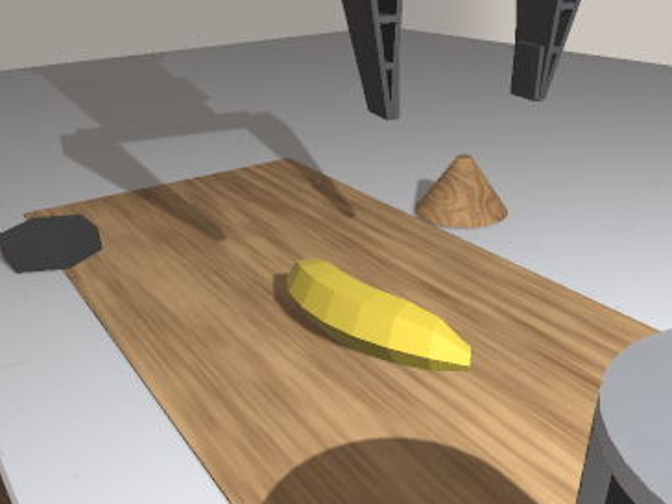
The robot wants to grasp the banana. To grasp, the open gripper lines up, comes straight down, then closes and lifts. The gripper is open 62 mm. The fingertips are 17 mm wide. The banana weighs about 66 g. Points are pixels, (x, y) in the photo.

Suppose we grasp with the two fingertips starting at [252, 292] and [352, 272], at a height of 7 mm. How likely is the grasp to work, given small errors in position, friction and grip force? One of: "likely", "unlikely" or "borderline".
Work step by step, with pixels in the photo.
Way in: clear.
The fingers overlap it by 17 mm from their tips.
Width at the pads: 27 mm
Once gripped, the pads press on it about 10° from head-on.
Weight: about 66 g
Center of mass: [354, 309], 51 mm horizontally from the middle of where it's gripped
The pads can hold that.
Answer: likely
